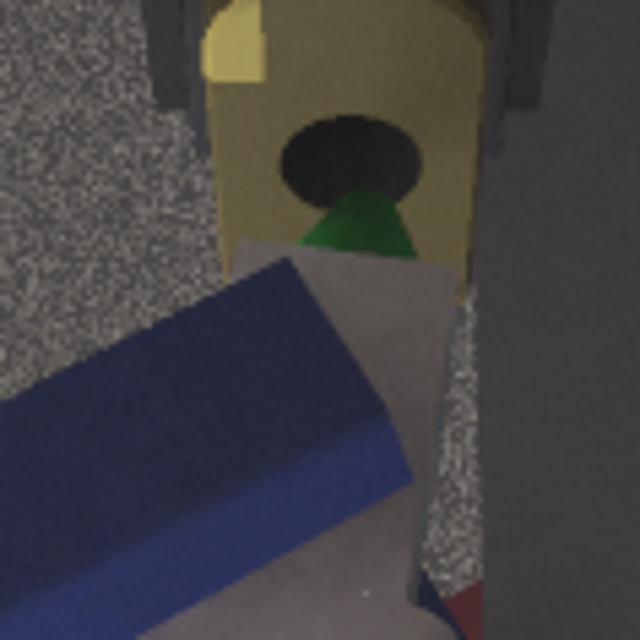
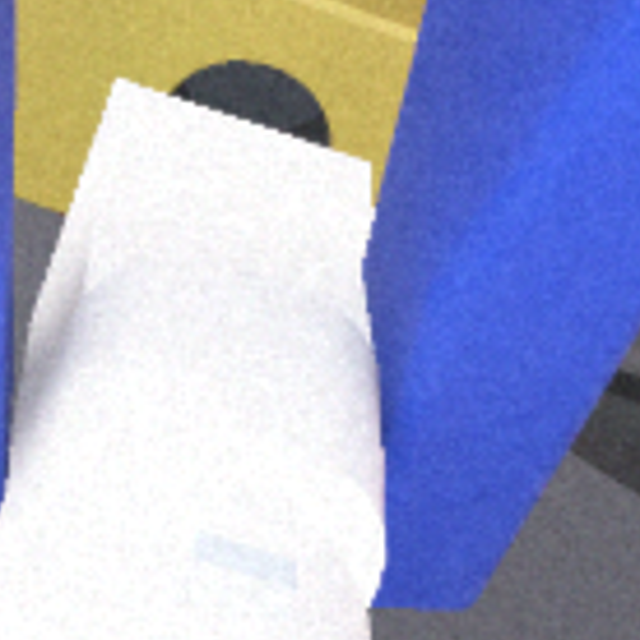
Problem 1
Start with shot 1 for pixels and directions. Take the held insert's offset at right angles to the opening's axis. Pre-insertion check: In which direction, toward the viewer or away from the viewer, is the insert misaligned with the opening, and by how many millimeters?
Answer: Away from the viewer, 1.4 mm

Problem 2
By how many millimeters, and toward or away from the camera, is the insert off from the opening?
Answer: 1.4 mm away from the camera.

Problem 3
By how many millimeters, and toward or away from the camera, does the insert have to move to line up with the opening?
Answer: 1.4 mm toward the camera.

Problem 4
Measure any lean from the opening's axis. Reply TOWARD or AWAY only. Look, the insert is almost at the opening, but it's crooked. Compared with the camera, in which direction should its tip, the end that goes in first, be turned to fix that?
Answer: TOWARD

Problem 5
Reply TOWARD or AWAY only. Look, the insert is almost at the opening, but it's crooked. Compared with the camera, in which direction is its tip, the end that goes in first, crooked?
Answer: AWAY

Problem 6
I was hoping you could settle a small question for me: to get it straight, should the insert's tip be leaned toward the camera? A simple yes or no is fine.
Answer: Yes

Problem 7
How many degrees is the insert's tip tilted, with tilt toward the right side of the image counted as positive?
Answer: 8.6°

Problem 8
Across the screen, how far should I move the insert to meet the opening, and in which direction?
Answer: 1.0 mm to the left
